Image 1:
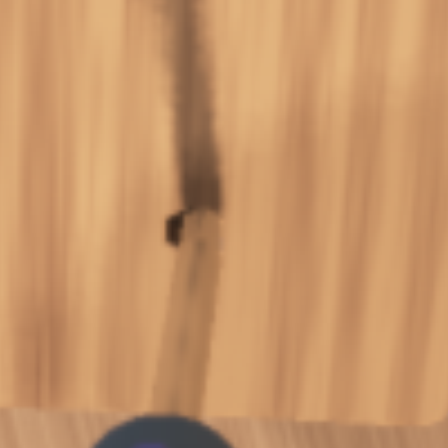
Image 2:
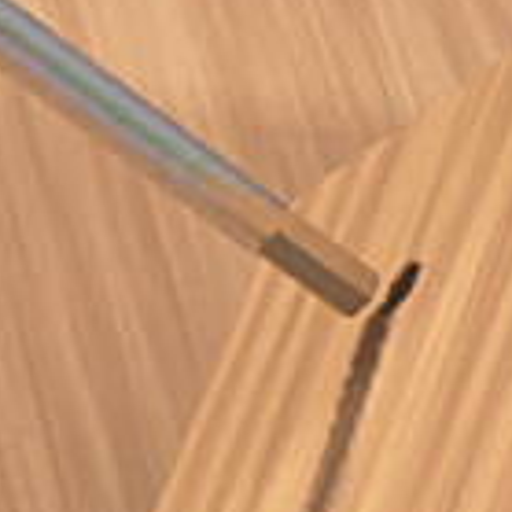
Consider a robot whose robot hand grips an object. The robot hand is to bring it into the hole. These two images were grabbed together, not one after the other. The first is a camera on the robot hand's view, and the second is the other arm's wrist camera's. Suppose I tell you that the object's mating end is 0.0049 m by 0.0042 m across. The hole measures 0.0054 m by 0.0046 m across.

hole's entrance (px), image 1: (185, 230)
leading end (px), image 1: (203, 225)
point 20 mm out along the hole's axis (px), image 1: (185, 299)
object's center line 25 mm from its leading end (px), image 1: (190, 316)
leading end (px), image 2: (361, 296)
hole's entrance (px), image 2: (399, 287)
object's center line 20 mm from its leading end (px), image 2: (168, 154)
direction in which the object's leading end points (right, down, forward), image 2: [0.79, 0.54, 0.29]
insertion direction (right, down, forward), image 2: [0.82, 0.51, 0.25]
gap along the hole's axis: 2.0 mm
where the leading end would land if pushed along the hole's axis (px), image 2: (381, 309)
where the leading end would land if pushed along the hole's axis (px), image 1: (203, 219)
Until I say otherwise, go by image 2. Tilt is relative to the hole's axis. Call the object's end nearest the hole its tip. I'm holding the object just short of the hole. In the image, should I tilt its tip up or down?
Up
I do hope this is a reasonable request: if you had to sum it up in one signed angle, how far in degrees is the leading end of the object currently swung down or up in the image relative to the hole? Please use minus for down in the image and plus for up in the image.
-3°
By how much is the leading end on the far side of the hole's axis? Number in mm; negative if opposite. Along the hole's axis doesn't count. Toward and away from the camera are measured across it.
0.7
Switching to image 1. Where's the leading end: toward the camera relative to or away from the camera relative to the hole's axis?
toward
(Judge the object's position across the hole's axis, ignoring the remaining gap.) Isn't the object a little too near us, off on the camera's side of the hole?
Yes
